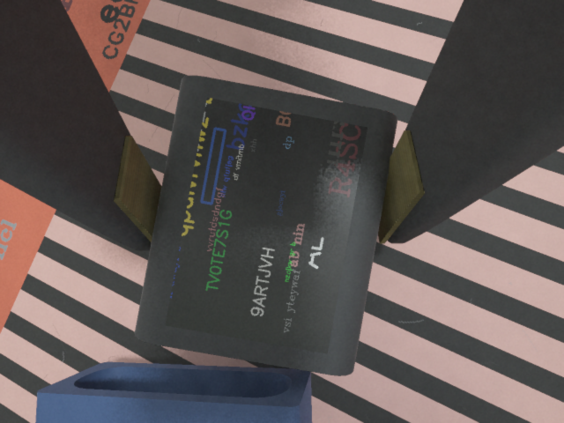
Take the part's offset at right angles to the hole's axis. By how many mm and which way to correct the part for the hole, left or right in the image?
17 mm left
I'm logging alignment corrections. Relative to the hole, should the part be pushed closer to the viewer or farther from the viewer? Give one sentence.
It should be pushed farther from the viewer.
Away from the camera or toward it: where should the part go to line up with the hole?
Away from it
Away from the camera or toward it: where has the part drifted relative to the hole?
Toward it
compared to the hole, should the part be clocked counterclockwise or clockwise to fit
clockwise
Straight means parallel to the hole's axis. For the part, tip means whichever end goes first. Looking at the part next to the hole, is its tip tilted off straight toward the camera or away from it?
Its tip is tilted off away from the camera.
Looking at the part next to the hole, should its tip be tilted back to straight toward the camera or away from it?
Its tip should be tilted back toward the camera.
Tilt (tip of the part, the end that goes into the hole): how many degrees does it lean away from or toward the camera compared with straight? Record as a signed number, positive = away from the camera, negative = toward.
8°
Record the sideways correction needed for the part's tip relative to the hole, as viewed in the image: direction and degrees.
Right, 10°
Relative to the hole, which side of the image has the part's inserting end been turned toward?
Left
